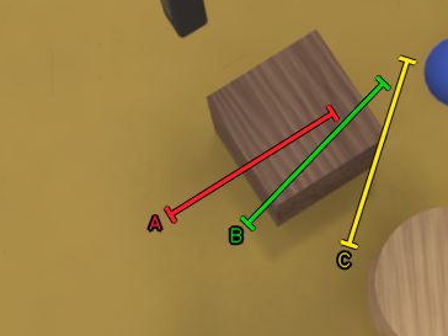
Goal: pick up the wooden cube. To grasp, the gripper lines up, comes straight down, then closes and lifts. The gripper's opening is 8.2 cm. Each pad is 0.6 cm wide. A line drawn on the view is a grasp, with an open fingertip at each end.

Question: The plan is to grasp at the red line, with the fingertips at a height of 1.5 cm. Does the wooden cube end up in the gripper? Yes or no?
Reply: No
